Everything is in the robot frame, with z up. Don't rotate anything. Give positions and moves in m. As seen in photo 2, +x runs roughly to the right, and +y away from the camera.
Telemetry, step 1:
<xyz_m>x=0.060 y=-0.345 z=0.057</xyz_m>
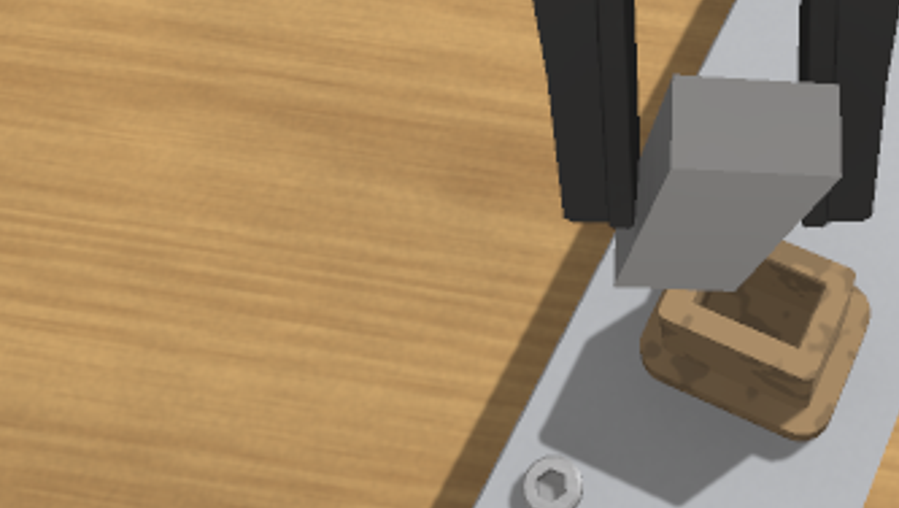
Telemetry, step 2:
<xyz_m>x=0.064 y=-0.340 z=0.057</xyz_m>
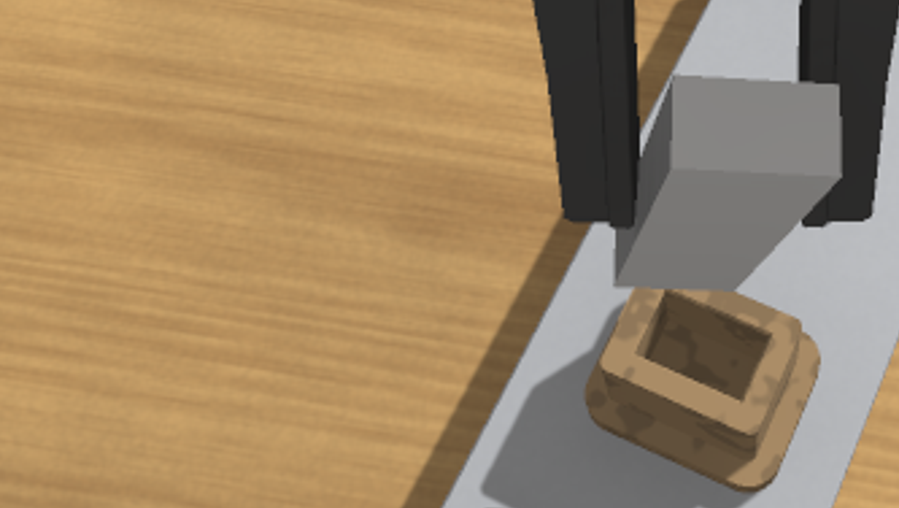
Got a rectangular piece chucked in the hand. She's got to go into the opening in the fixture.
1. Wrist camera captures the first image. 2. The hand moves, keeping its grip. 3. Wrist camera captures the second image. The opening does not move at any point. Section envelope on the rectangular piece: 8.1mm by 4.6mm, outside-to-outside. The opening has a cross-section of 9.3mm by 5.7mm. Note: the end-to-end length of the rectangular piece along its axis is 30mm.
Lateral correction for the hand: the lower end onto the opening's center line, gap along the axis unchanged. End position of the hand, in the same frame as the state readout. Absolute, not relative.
x=0.066 y=-0.340 z=0.057
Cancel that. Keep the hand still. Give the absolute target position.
x=0.064 y=-0.340 z=0.057
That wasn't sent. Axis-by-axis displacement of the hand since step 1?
x=0.004 y=0.005 z=0.000
